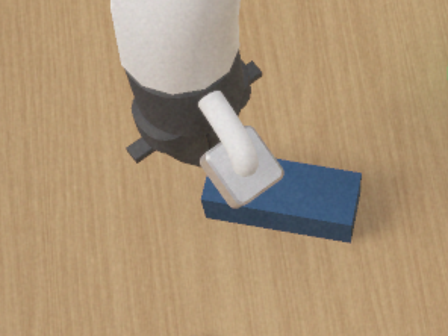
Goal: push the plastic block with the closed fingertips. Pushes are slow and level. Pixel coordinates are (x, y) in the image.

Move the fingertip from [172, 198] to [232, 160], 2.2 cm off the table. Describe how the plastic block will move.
It slides, and turns clockwise by about 25° (seen from above).
